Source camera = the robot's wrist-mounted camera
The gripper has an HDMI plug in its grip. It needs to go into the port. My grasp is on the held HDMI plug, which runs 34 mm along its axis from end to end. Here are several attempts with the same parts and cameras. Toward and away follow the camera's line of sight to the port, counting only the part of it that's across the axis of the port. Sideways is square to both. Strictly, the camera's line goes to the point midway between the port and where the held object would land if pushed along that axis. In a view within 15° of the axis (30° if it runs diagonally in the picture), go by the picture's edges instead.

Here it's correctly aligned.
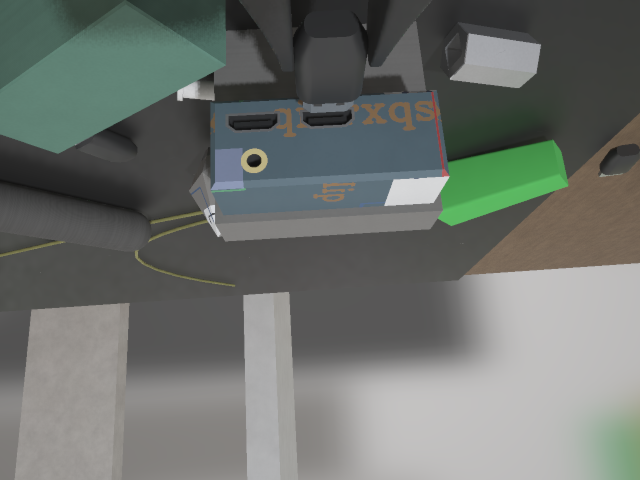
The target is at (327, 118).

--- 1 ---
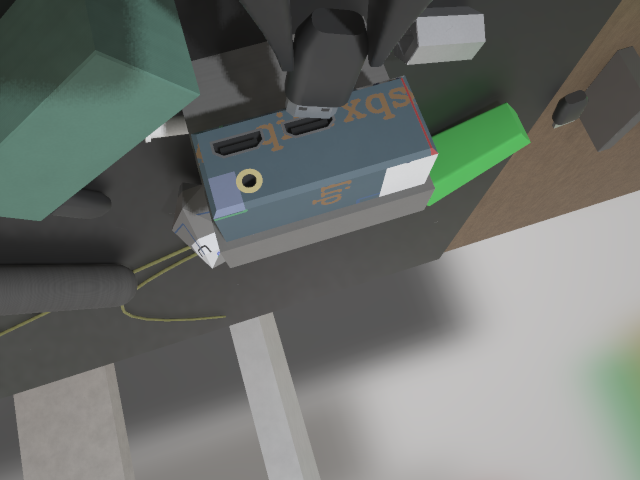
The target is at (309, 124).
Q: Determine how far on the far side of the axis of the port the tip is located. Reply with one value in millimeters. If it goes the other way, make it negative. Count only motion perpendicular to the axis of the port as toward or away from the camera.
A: -1.9
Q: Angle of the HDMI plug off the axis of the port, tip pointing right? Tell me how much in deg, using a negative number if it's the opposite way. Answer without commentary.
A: -11.4
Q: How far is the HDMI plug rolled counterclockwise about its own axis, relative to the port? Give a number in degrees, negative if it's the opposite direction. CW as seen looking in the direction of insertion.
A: -13.3

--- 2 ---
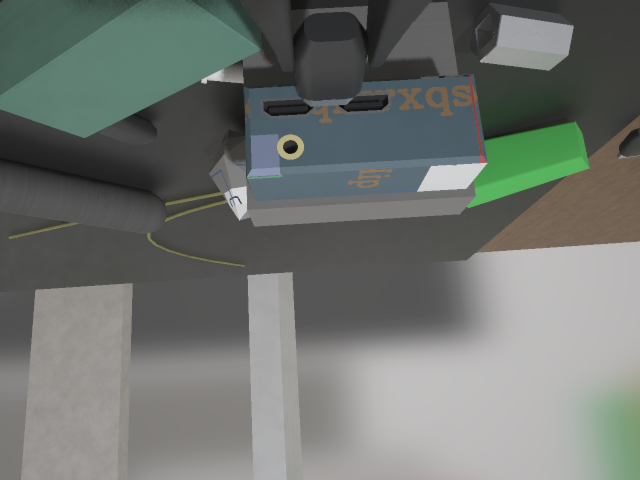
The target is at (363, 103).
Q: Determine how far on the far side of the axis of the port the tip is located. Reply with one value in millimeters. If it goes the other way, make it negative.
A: -2.0
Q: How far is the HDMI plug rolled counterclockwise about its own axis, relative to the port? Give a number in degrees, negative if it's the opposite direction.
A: 0.0

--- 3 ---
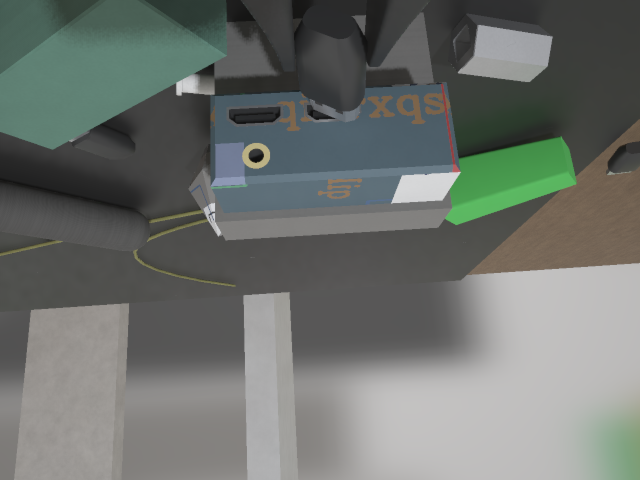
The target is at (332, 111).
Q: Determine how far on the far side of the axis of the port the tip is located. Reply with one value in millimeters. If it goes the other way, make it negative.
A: 0.0
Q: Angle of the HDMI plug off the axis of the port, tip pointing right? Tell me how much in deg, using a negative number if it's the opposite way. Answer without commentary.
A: 3.2
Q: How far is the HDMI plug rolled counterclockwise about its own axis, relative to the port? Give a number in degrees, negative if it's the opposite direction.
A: -30.6

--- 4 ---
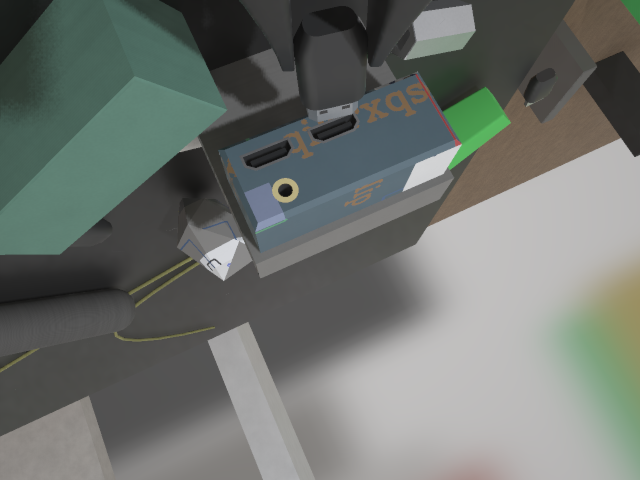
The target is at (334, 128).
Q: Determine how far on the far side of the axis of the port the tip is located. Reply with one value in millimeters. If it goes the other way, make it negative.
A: -1.9
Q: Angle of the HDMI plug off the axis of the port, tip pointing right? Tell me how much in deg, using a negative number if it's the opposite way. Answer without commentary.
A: 5.3
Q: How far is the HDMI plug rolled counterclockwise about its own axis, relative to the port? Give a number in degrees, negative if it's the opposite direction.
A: -11.6

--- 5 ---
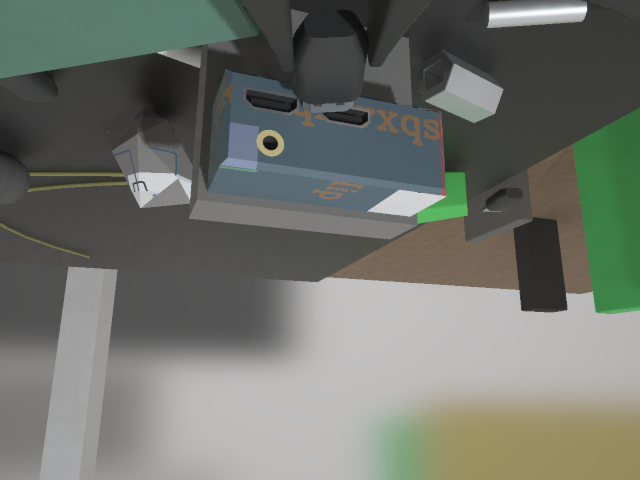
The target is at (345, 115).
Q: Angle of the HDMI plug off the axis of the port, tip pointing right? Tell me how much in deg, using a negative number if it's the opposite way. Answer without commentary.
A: 17.1
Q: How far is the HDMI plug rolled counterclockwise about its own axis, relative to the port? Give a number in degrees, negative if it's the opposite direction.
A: 3.7

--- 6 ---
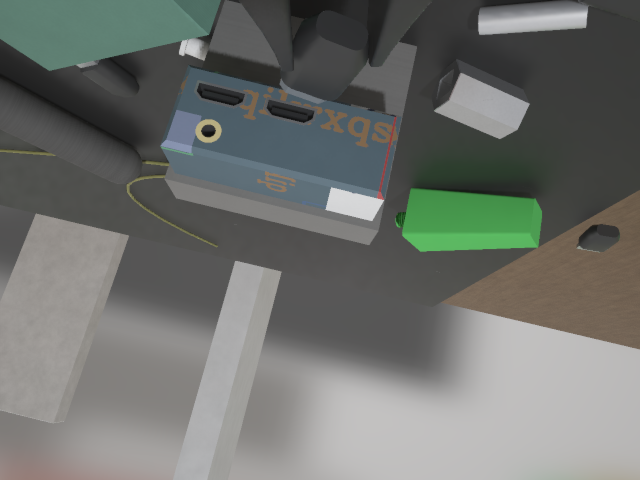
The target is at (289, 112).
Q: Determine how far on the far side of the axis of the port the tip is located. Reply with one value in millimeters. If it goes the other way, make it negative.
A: -0.4
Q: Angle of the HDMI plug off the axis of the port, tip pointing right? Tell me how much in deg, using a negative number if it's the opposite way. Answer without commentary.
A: -12.7
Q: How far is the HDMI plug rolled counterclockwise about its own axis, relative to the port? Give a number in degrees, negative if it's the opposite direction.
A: 0.7

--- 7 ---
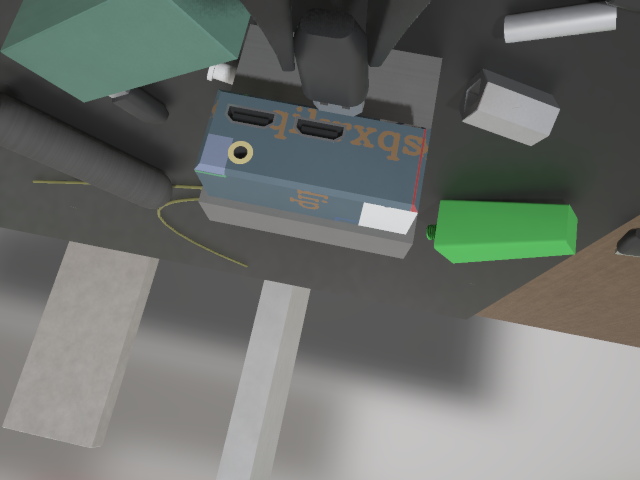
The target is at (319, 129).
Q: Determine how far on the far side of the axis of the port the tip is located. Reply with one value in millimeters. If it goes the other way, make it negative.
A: -0.4
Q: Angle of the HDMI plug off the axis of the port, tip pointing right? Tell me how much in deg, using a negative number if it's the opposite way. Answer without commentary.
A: 6.3
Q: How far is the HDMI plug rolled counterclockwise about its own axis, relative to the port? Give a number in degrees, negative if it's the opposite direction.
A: -3.5
